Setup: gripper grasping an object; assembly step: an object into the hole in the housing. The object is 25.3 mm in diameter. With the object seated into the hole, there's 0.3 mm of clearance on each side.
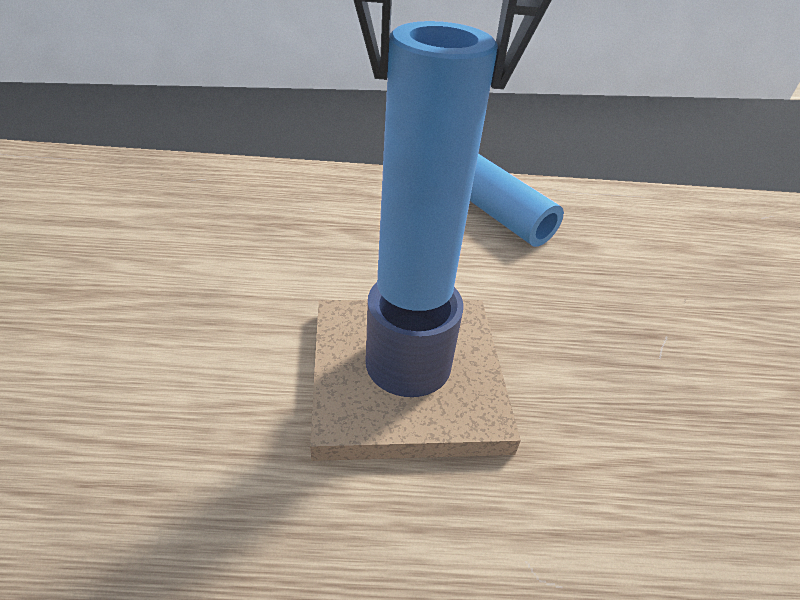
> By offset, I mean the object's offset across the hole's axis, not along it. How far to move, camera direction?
7.2 mm away from the camera.

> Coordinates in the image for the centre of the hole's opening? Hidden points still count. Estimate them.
[415, 301]

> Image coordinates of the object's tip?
[415, 284]

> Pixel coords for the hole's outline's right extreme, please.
[451, 305]

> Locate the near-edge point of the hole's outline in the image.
[412, 326]

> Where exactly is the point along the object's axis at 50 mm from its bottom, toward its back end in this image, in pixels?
[431, 141]

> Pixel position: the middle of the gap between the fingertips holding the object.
[439, 79]

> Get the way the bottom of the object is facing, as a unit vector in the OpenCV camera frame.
[-0.07, 0.73, 0.68]

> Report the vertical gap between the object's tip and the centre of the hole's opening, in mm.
14.2 mm

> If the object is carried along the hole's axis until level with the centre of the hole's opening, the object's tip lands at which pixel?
[412, 315]

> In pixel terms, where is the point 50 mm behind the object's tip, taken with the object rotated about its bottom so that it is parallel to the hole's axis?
[431, 141]
